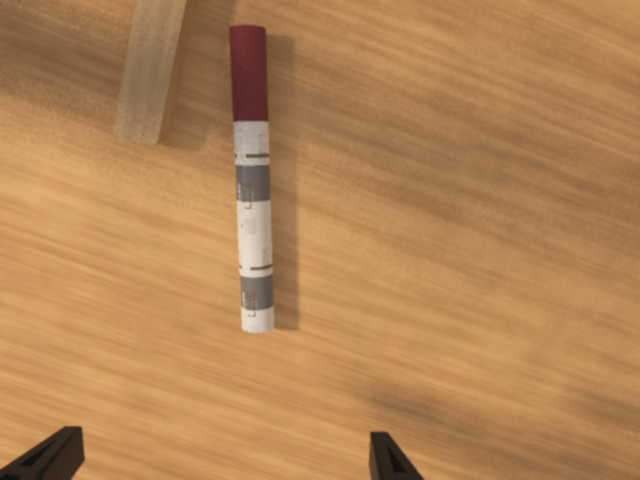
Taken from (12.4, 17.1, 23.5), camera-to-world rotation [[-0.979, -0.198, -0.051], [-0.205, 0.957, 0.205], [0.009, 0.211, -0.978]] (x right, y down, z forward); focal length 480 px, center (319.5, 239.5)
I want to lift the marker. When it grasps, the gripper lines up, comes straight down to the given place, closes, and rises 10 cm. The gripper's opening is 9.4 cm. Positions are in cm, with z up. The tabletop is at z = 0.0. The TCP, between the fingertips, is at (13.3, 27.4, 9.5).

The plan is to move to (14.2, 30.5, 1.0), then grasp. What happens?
The fingers miss it, and close on air.

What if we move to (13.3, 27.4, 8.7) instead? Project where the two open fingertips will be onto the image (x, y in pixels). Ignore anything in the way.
(94, 429) and (366, 434)

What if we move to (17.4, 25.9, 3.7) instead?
(55, 311) and (272, 316)

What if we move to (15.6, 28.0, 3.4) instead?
(94, 362) and (302, 366)

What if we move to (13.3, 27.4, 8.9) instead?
(91, 433) and (367, 438)

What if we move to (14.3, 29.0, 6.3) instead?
(91, 422) and (326, 426)
